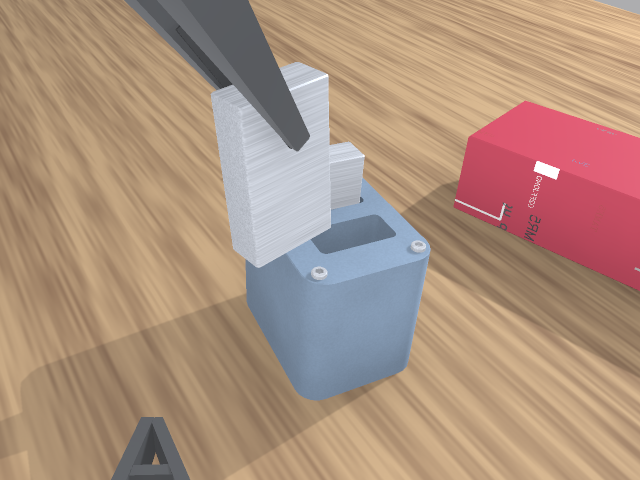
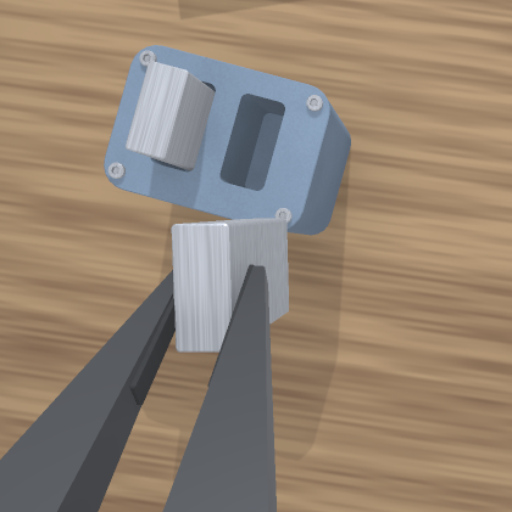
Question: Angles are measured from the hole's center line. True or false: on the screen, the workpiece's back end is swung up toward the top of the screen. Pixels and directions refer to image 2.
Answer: False

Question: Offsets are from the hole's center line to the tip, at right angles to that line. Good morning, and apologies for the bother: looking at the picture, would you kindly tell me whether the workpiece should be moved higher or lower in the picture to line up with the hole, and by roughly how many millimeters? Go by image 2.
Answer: Higher, by 34.3 mm

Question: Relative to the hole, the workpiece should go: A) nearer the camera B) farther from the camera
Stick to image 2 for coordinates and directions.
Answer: B

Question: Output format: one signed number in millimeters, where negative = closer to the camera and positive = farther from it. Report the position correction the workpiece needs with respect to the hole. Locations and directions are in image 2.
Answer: 21.4

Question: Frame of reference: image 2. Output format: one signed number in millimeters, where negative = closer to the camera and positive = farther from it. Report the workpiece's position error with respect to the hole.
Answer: -21.4

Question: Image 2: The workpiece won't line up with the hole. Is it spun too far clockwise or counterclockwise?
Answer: It's spun 16° too far counterclockwise.

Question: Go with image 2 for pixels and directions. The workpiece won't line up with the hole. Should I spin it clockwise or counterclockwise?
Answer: Spin it 16° clockwise.

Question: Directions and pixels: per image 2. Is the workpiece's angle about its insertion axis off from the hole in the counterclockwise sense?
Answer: Yes.
